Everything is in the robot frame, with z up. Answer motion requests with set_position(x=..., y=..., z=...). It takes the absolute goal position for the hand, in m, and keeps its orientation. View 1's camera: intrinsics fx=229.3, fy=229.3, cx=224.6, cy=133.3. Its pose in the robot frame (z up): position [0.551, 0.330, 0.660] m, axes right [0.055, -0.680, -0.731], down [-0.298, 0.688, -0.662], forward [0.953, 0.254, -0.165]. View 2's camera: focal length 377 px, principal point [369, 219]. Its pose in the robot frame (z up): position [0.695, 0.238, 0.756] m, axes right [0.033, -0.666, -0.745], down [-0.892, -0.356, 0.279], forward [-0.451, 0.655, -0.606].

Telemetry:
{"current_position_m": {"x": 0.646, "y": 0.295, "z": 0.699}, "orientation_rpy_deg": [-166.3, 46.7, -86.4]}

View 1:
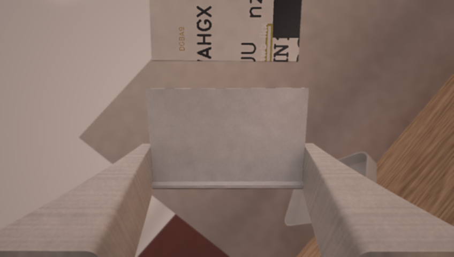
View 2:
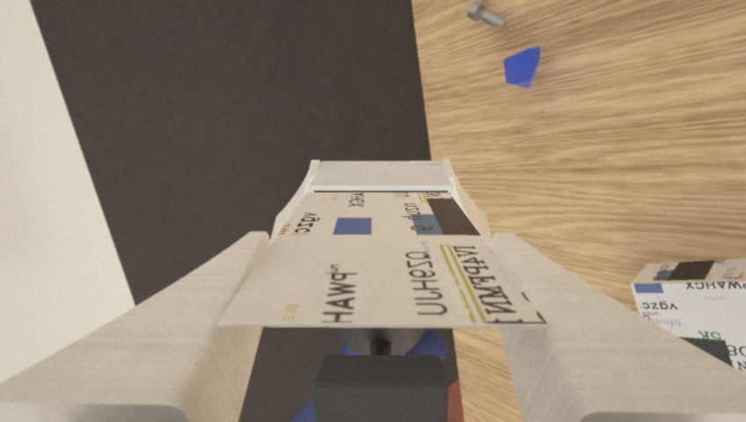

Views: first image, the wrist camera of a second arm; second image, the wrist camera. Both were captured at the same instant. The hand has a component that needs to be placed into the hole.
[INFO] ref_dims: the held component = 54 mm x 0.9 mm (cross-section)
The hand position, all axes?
{"x": 0.646, "y": 0.295, "z": 0.699}
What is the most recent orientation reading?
[-166.3, 46.7, -86.4]
